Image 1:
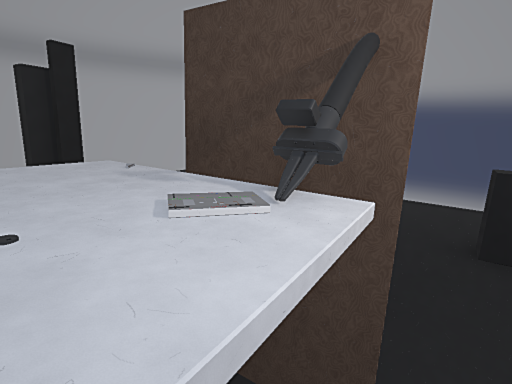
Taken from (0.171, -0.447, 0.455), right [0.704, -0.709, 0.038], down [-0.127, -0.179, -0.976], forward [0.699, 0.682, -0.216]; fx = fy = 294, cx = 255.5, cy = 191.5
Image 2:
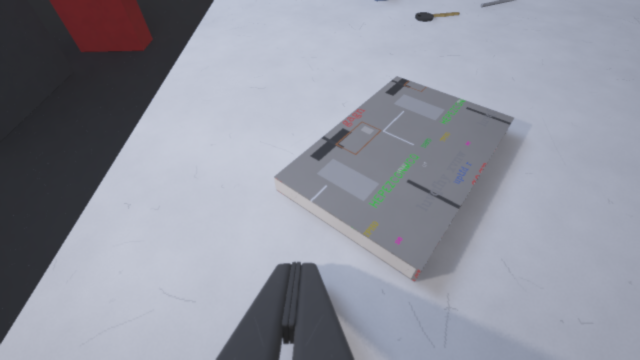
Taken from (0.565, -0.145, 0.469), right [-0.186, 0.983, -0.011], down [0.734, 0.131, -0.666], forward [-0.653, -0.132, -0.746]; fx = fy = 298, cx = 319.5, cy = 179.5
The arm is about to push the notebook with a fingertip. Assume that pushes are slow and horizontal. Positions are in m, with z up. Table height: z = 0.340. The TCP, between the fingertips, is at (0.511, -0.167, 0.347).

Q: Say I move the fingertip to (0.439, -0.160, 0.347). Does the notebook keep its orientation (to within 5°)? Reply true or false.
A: false
